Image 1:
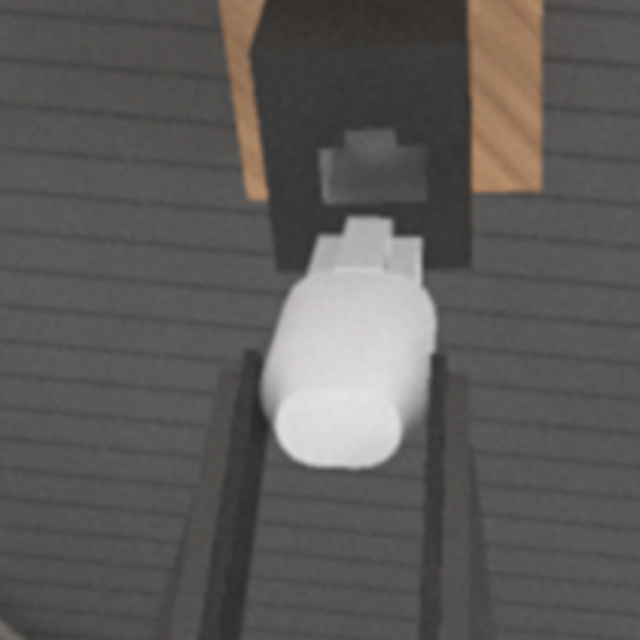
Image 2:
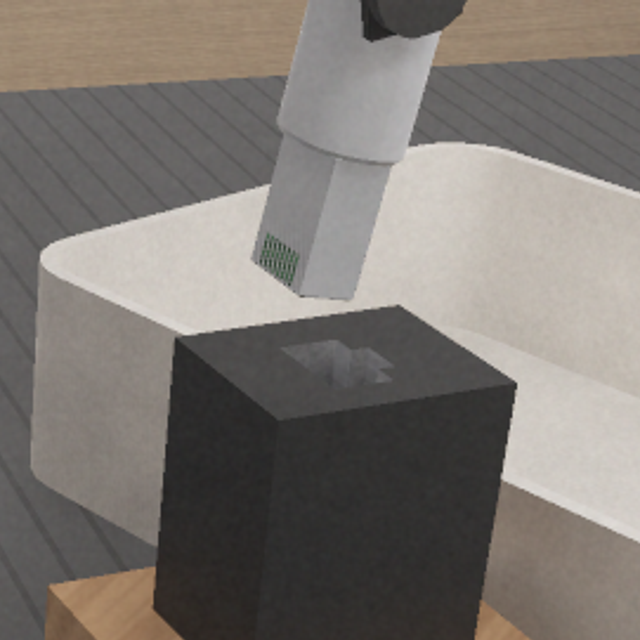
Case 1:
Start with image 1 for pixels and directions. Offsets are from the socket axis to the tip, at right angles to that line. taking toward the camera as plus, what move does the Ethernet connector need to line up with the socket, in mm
+6 mm
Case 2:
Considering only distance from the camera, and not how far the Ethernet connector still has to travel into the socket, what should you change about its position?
Move it closer to the camera
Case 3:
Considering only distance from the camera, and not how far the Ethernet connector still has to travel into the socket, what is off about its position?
It is too far from the camera
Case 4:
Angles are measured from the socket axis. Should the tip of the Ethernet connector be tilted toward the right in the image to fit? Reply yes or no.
no
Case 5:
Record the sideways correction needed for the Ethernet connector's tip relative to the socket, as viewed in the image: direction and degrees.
Left, 2°
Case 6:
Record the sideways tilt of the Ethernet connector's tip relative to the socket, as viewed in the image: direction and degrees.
Right, 2°
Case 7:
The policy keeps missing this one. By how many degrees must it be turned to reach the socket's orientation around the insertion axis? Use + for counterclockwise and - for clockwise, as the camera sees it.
3°
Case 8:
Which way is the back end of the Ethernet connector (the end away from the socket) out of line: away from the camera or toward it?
Toward it
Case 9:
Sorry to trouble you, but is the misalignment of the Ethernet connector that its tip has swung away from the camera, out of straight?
Yes
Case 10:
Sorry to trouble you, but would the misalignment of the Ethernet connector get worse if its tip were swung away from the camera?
Yes
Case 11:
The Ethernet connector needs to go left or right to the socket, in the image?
Left
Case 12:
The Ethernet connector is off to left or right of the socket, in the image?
Right
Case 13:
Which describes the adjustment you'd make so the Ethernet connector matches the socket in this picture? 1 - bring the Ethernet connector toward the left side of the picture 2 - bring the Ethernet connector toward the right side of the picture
1
